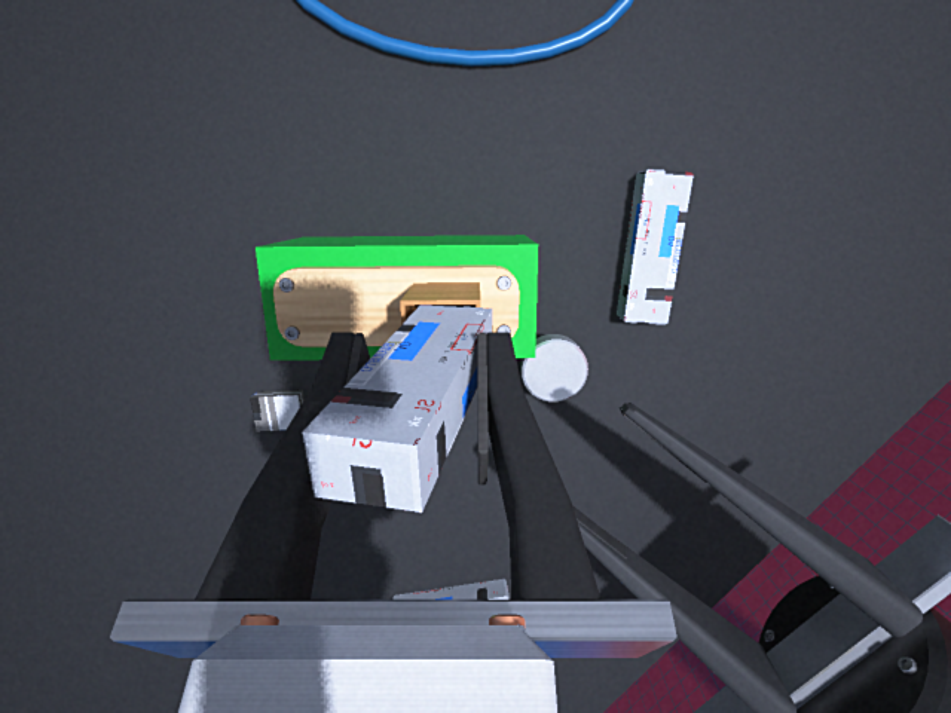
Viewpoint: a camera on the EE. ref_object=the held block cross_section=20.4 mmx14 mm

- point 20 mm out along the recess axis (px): [436, 347]
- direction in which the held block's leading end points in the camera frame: [0.22, -0.42, 0.88]
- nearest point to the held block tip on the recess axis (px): [439, 335]
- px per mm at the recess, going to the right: 3.3
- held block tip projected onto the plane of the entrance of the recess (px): [458, 322]
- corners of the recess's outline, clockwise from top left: [404, 304], [476, 304], [476, 352], [407, 353]
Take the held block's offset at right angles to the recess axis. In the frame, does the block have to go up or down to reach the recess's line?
It has to go down in the frame.
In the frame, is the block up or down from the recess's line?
It's up from the line in the frame.
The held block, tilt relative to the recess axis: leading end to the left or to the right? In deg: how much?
right, 12 degrees
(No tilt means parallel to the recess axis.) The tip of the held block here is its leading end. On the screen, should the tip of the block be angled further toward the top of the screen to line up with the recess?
No
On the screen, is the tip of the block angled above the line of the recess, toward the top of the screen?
Yes
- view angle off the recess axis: 14 degrees
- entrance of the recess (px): [441, 329]
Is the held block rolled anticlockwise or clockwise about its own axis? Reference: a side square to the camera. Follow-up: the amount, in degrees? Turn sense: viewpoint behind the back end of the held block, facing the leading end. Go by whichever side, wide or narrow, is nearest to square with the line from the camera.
anticlockwise, 32 degrees
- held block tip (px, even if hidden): [457, 328]
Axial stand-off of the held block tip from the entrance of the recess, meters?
Unclear from nearly end-on: roughly 0.0000 to 0.0130 m. A look from the side would help.
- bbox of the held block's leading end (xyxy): [425, 306, 489, 349]
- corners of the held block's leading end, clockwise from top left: [425, 306], [489, 310], [489, 349], [428, 345]
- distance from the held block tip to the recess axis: 0.0057 m
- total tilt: 15 degrees
